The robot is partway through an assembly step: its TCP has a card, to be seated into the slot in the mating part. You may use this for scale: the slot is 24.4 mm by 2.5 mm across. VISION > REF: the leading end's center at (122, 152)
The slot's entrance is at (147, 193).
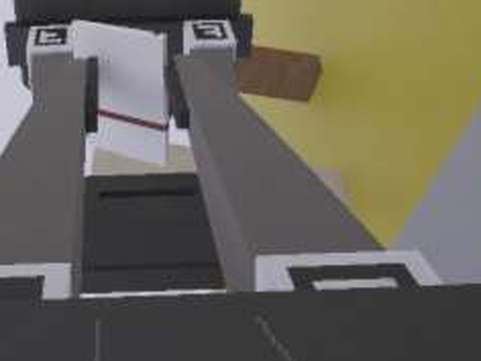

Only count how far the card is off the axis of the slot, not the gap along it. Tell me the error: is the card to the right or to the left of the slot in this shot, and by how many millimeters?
To the left, 5.9 millimeters
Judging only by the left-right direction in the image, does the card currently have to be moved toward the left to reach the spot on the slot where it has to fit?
No
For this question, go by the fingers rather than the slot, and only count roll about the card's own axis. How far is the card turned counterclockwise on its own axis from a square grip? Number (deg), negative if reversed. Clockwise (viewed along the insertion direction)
-32
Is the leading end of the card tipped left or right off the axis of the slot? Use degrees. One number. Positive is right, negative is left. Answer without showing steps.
1
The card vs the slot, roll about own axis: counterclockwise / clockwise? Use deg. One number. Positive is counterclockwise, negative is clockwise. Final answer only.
-32
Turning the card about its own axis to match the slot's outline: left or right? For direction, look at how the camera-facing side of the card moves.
right
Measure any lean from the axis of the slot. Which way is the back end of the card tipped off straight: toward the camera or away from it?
The back end is tipped away from the camera.
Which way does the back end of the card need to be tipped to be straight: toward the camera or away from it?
The back end needs to be tipped toward the camera.
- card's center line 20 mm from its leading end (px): (119, 76)
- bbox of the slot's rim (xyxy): [98, 188, 197, 198]
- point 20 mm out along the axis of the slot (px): (146, 122)
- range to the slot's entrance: 16.1 cm
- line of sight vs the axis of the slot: 52°
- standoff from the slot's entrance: 11.7 mm
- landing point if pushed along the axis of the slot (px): (123, 193)
